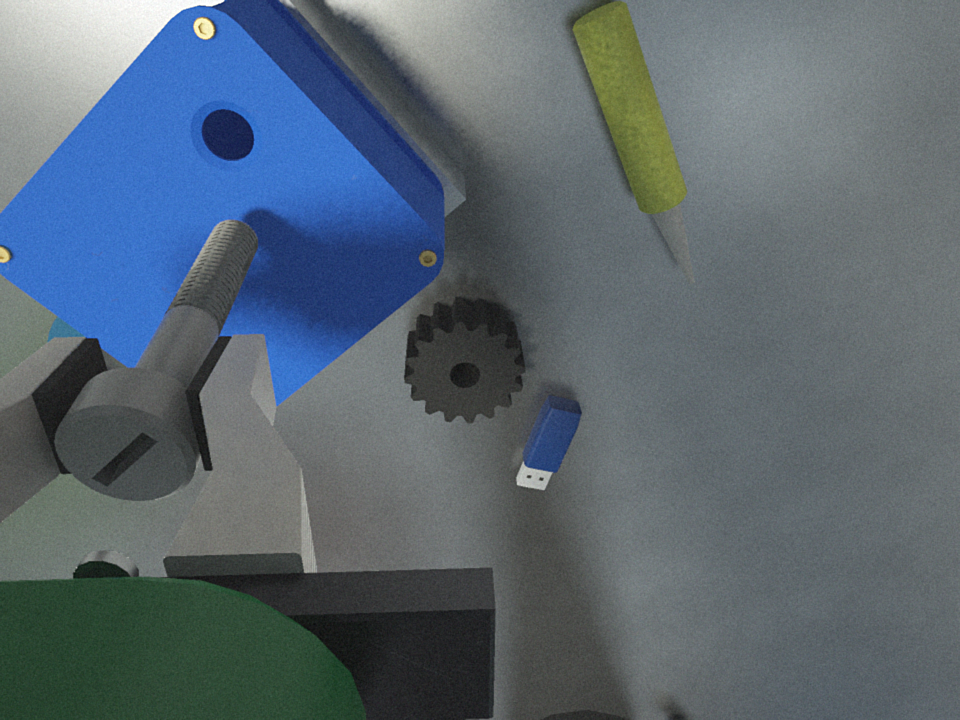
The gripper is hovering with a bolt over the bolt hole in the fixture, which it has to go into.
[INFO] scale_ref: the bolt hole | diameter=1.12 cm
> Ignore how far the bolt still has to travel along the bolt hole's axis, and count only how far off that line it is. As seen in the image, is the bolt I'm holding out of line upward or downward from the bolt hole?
downward

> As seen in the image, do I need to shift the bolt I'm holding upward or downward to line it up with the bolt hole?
upward

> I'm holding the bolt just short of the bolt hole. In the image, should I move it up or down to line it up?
up

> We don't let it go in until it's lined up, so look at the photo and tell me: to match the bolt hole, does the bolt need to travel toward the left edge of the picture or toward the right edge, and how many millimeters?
Toward the left edge, 1 mm

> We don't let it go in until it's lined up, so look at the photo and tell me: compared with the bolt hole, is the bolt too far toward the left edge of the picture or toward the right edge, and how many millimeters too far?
Toward the right edge, 1 mm

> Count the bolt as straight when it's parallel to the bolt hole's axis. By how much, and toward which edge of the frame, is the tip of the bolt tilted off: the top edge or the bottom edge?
5° toward the top edge

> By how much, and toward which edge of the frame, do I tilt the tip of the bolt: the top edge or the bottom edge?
5° toward the bottom edge

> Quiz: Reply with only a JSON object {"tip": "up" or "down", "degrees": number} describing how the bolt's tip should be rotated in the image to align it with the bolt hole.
{"tip": "down", "degrees": 5}
